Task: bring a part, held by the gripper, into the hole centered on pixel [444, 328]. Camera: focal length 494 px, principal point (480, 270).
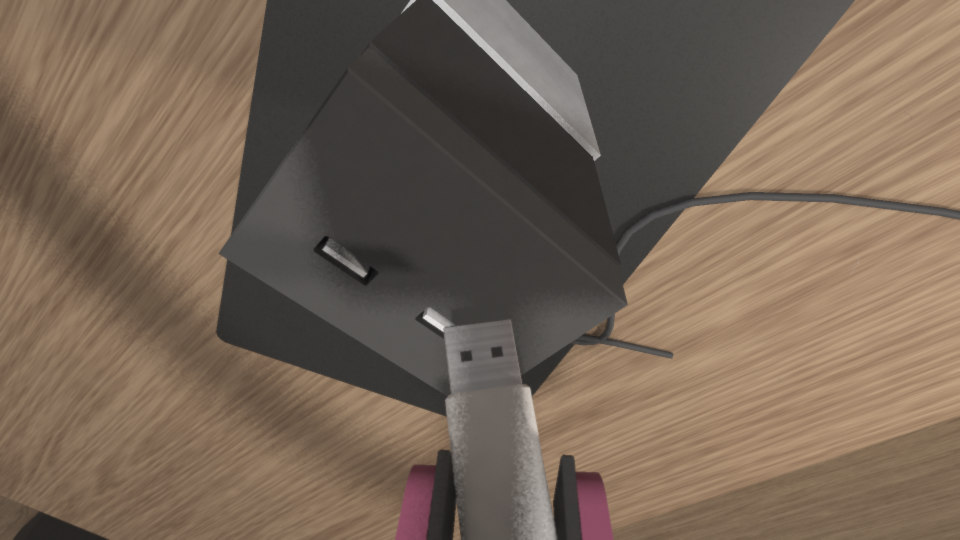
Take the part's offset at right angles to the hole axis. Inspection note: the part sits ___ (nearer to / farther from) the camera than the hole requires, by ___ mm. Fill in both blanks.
Nearer to, 12.7 mm
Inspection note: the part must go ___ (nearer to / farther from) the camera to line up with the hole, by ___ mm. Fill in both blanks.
Farther from, 12.7 mm
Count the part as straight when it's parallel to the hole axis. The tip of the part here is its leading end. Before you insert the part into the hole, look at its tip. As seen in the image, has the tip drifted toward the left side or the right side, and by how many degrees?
The left side, 16 degrees
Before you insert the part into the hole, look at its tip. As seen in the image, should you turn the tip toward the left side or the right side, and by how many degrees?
The right side, 16 degrees
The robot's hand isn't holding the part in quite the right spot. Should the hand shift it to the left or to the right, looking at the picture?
It should shift it to the left.
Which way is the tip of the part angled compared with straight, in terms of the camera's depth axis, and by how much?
Toward the camera, 29°
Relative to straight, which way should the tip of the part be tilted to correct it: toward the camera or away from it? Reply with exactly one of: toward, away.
away
